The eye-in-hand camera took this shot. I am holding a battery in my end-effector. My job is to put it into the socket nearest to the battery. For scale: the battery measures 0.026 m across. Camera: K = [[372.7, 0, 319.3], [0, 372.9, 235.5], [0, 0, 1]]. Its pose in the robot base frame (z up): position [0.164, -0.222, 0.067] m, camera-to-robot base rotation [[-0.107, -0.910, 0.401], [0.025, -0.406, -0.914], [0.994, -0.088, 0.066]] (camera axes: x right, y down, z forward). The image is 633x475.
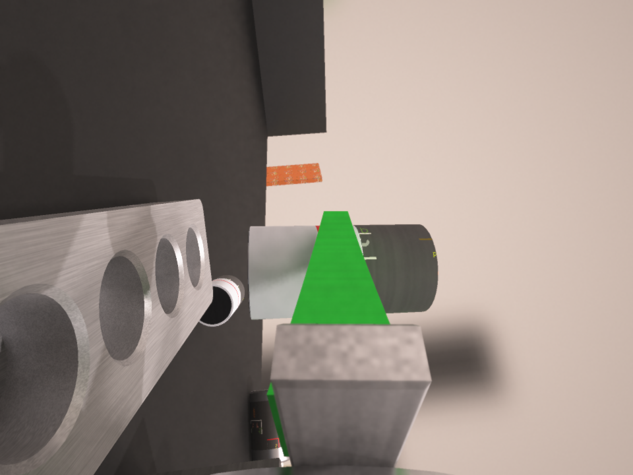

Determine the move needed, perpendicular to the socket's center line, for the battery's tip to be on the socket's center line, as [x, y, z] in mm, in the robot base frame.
[-7.3, 3.3, 0.0]
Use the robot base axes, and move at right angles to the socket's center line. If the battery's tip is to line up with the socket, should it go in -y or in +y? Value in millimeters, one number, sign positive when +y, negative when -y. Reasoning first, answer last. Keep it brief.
Move down in the image ≈ 6.0 mm, along [-0.95, -0.30, 0.00]
Move away from the camera ≈ -5.3 mm, along [0.30, -0.95, 0.00]
y: 6.0 × -0.3 + -5.3 × -0.95 = 3.2 mm
Answer: 3.2
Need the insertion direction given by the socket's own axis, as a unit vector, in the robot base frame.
[0.00, 0.00, -1.00]
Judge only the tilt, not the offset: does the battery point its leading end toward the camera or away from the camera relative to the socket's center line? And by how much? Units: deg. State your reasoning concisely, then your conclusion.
Leading end at (250, 272)
50 mm back along its center line: (419, 267)
If it were straight, that would be at (423, 256)
The difference has a component of 4.3 px away from the camera
At about 1.12 px/mm, that's 4.3 / 1.12 = 3.8 mm
Its tail end leans asin(3.8 / 50) = 4° that way, so its leading end points toward the camera
Answer: toward, 4°
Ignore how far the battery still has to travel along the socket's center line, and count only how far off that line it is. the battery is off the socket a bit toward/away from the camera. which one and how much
away, 5.3 mm
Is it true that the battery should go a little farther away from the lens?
No
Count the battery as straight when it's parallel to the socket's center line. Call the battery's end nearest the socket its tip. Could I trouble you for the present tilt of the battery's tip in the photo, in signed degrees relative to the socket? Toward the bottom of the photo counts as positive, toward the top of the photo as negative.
-4°
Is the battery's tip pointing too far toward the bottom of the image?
No
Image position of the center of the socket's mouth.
(129, 306)
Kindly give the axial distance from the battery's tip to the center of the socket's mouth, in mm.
30.9 mm
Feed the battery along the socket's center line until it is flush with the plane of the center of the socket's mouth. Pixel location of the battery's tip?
(137, 283)
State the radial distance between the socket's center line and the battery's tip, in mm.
8.0 mm
